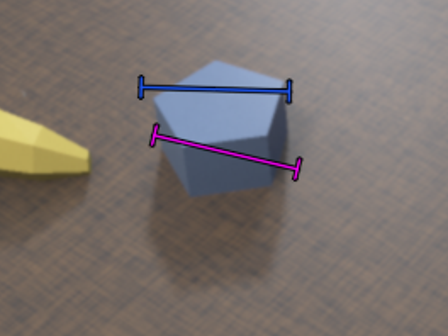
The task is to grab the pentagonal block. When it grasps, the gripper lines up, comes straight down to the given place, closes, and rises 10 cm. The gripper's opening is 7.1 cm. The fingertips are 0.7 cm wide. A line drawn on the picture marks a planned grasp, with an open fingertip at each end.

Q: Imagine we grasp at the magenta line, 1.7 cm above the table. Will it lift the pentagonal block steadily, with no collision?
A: No
